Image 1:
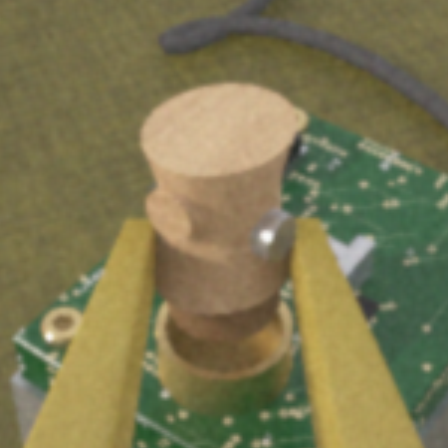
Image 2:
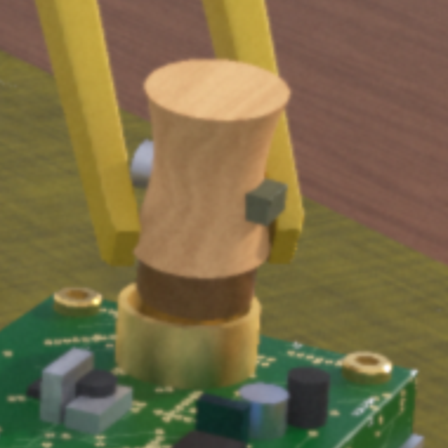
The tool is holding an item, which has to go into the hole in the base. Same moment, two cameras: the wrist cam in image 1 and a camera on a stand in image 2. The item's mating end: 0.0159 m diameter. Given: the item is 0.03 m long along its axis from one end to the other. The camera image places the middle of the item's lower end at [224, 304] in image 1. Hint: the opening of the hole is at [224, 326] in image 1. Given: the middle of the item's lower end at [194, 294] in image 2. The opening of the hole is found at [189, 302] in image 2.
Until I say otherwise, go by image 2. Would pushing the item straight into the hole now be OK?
No. Tilt the item's tail end 2° to the left and 5° further from the camera, pivoting on its bottom. Shift the item 0.6 mm to the left and 2.3 mm further from the camera. Then push it straight in.
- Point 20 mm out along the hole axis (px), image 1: [224, 224]
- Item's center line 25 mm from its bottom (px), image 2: [213, 123]
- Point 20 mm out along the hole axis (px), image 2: [199, 161]
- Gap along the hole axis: 2.1 mm
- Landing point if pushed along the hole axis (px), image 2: [193, 308]
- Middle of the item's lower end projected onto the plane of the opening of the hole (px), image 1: [224, 313]

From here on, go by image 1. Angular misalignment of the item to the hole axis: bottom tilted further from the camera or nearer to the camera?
Nearer

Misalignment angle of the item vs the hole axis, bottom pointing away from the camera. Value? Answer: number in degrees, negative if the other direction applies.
-6
